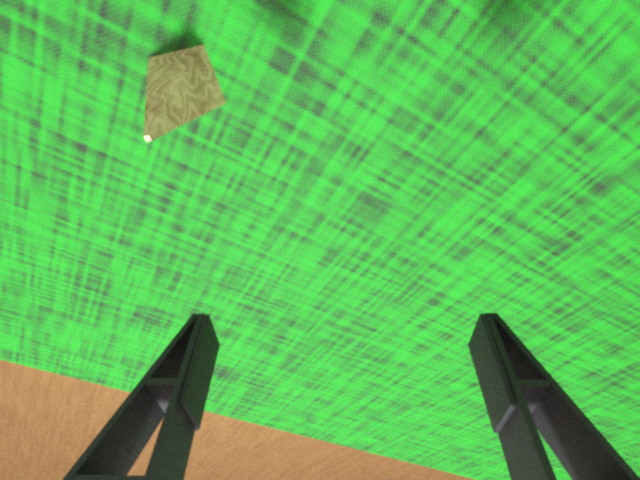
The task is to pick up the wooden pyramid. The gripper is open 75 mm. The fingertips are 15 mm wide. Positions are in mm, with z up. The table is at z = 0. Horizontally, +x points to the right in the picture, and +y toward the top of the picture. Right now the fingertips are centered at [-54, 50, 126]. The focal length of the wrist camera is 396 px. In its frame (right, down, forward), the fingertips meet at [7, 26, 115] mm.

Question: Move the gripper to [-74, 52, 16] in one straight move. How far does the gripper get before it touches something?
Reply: All the way

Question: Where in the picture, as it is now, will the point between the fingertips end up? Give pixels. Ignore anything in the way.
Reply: [297, 140]

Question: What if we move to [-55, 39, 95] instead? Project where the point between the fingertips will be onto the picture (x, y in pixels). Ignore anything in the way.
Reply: [337, 275]

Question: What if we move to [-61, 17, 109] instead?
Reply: [319, 342]
